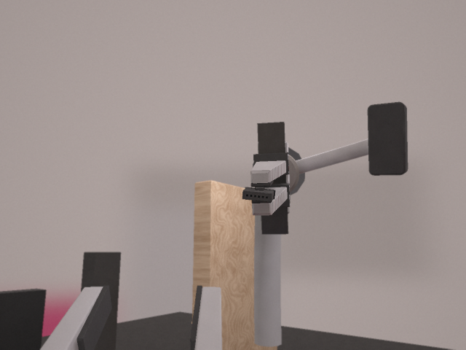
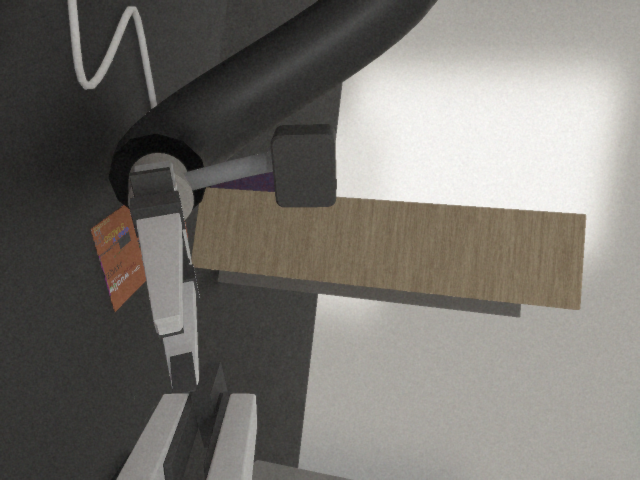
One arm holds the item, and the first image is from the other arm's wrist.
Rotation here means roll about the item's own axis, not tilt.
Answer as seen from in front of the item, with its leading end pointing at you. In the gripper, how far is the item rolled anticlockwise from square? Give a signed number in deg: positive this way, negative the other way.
-7
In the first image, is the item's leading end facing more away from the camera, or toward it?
Toward
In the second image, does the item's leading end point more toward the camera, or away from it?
Away
